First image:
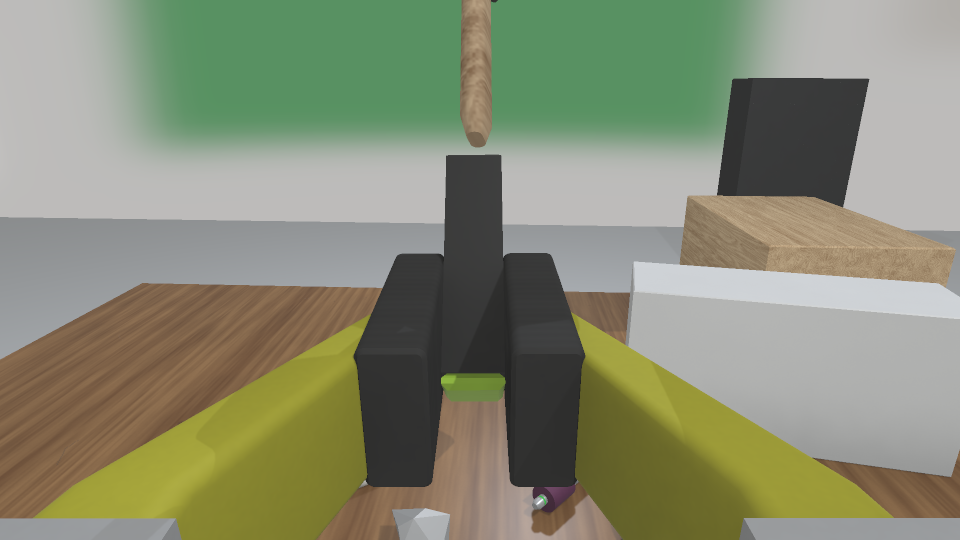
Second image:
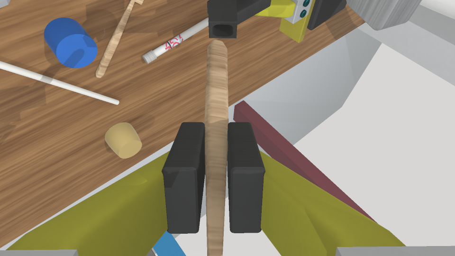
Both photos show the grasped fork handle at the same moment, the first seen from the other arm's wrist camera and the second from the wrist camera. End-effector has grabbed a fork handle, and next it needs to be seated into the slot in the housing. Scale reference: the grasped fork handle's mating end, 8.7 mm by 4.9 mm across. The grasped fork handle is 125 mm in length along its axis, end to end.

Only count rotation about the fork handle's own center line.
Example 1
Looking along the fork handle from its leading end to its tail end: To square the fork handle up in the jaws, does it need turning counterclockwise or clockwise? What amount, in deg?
Clockwise, 16 degrees
